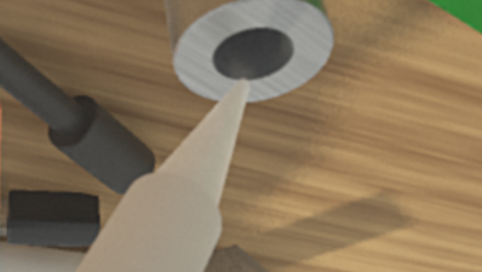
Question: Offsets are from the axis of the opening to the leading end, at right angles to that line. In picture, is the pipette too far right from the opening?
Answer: No
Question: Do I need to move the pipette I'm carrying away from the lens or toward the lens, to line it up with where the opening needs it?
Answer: I need to move it toward the lens.
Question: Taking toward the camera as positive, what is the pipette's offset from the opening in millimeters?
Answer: -2 mm
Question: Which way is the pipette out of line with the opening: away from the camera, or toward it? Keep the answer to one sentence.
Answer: It is out of line away from the camera.
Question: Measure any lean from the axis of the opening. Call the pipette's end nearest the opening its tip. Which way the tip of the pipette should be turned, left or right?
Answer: It should be turned to the left.
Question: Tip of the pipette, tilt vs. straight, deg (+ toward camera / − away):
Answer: -27°
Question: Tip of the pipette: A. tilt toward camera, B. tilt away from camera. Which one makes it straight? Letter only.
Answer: A
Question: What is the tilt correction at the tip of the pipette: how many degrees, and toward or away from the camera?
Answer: 27° toward the camera
